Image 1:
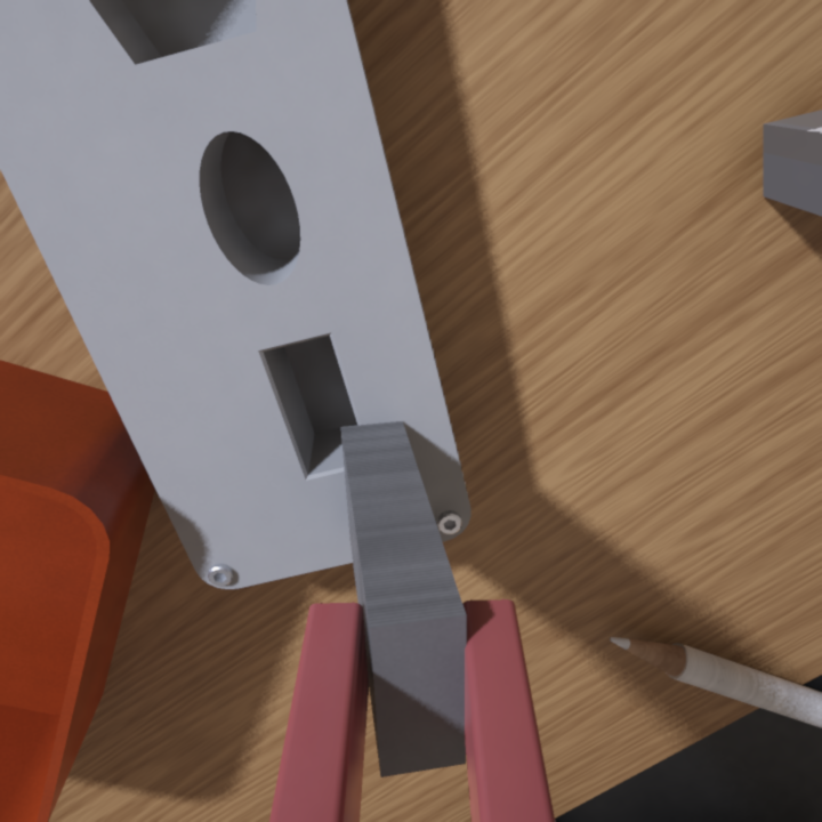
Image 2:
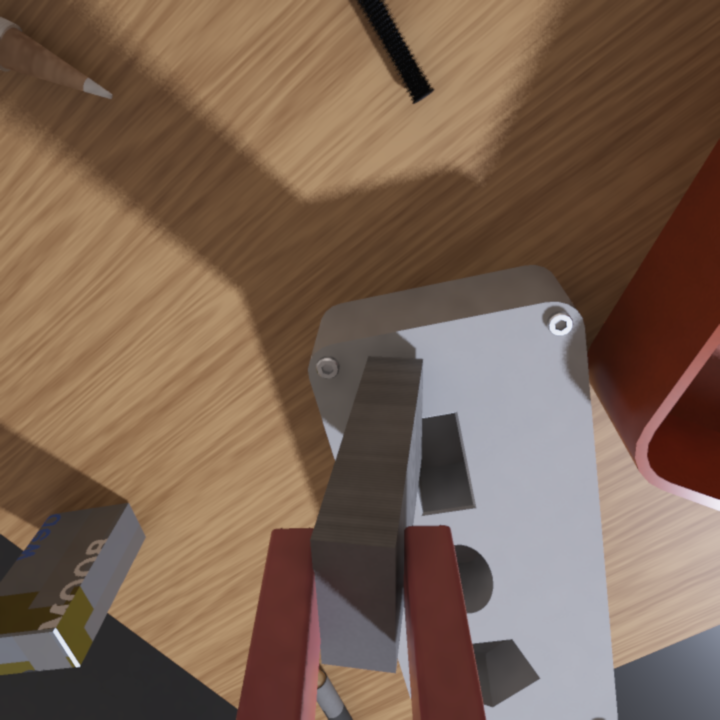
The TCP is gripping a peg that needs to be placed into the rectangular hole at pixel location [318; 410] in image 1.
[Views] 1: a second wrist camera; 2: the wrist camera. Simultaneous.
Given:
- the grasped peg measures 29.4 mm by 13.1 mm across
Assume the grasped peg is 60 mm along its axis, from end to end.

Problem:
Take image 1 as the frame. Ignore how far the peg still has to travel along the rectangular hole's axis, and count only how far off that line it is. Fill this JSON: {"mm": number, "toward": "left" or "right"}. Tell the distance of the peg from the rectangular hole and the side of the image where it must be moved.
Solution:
{"mm": 13, "toward": "left"}
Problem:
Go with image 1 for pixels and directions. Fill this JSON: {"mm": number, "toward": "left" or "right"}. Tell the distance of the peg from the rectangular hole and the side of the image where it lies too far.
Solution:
{"mm": 13, "toward": "right"}
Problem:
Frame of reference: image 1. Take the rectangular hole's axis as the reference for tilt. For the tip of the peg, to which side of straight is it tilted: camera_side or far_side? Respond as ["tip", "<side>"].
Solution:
["tip", "far_side"]
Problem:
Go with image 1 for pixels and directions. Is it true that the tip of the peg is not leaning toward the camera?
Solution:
Yes
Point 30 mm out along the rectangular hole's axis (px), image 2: (446, 550)
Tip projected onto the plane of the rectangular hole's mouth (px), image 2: (395, 407)
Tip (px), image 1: (375, 483)
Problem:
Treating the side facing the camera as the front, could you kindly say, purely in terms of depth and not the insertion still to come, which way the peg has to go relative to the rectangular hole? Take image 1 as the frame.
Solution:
Toward the front
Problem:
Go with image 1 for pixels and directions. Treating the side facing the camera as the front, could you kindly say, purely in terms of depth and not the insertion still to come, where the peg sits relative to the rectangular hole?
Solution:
Behind it
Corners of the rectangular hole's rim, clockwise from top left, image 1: (262, 353), (329, 336), (369, 462), (307, 477)
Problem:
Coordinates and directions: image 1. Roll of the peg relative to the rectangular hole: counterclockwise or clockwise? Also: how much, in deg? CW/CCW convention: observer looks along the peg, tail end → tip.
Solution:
Clockwise, 12°
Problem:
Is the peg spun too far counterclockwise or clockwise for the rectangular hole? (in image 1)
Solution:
Clockwise
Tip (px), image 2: (395, 409)
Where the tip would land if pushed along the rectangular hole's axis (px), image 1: (375, 481)
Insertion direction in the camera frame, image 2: [0.06, -0.46, 0.89]
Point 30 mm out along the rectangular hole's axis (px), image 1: (306, 487)
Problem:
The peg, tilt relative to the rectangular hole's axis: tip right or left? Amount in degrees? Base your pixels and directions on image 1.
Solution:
Left, 6°
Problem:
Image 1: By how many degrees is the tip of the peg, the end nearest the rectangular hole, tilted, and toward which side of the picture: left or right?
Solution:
6° to the left
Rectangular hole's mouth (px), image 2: (438, 466)
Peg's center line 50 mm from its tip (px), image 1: (410, 648)
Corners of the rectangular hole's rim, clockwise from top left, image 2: (400, 423), (455, 414), (473, 506), (422, 514)
